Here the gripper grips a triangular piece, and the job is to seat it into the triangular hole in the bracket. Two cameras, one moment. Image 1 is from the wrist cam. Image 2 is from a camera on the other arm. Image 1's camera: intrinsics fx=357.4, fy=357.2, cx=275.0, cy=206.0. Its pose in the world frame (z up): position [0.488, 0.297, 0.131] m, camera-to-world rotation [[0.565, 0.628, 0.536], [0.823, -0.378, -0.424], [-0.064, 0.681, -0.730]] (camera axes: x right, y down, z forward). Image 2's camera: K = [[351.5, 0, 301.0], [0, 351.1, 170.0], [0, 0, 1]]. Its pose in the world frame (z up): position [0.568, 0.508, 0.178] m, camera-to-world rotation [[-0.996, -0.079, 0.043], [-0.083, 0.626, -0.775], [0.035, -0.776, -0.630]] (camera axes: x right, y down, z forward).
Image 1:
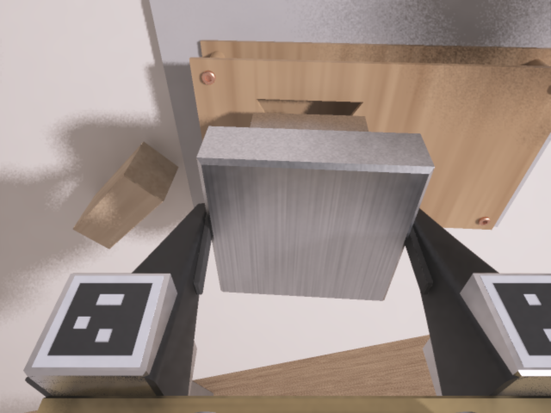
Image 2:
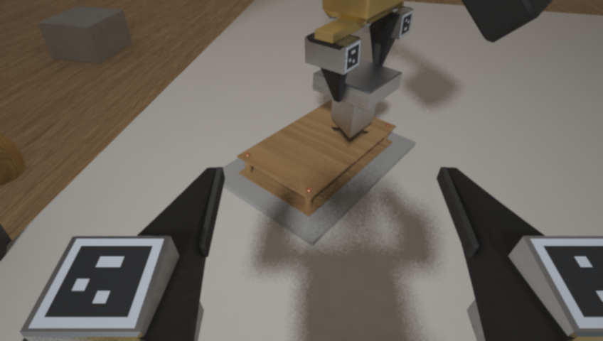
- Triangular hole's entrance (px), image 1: (306, 128)
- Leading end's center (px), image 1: (306, 141)
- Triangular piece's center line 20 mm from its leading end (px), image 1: (306, 179)
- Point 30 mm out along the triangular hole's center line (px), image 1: (306, 182)
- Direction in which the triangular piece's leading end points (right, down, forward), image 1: [0.07, -0.68, 0.73]
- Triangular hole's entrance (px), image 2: (349, 133)
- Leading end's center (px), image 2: (350, 124)
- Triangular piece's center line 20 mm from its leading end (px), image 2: (354, 102)
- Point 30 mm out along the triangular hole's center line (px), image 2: (354, 100)
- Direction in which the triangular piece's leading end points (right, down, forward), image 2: [-0.04, 0.78, 0.63]
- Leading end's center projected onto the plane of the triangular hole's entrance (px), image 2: (349, 133)
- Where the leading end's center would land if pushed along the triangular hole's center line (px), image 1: (306, 128)
